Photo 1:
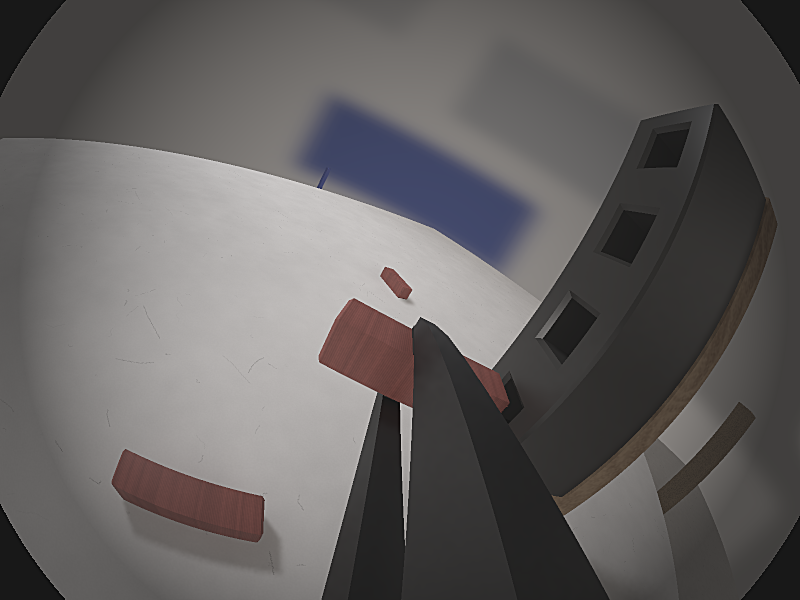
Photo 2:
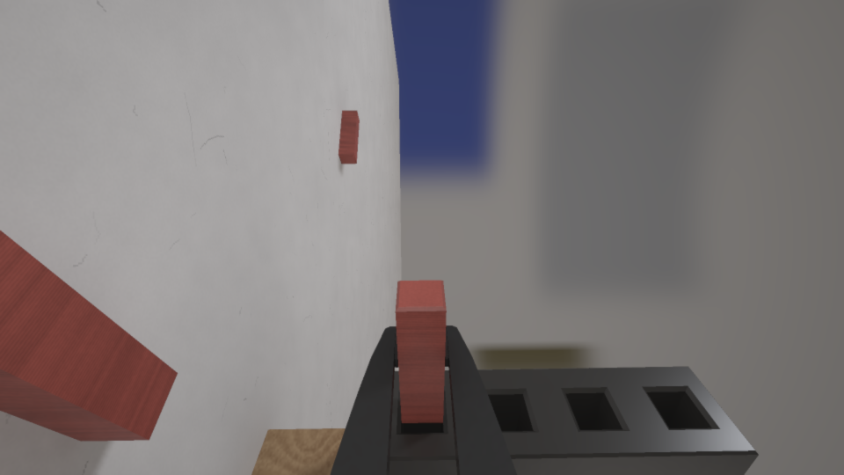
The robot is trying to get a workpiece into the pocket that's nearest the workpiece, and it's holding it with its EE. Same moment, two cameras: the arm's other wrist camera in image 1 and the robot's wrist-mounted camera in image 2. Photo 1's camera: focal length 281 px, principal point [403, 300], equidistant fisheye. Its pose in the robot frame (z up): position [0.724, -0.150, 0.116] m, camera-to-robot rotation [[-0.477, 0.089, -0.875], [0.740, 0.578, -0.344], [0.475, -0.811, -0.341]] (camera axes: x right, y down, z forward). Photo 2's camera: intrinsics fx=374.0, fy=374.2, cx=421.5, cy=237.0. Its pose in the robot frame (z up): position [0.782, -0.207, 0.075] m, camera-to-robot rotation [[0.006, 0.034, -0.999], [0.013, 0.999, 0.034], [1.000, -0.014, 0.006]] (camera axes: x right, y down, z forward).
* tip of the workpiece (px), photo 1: [491, 404]
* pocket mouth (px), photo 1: [497, 407]
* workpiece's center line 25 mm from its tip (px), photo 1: [424, 373]
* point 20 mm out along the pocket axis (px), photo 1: [445, 384]
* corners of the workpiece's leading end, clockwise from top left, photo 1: [500, 378], [509, 404], [482, 431], [477, 404]
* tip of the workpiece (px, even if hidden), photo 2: [422, 406]
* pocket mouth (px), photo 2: [421, 410]
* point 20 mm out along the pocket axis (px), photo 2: [421, 374]
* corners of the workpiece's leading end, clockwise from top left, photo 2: [405, 391], [438, 391], [440, 421], [404, 422]
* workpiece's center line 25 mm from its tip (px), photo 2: [421, 359]
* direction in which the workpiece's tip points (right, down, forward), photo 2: [0.01, 0.87, 0.49]
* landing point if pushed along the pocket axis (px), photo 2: [422, 410]
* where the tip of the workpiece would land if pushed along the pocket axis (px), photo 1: [497, 407]

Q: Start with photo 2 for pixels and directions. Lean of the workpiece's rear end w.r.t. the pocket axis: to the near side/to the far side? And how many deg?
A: 0°

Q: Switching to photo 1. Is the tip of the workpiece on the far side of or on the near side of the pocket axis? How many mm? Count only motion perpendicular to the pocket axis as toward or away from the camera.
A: 0.1 mm to the far side
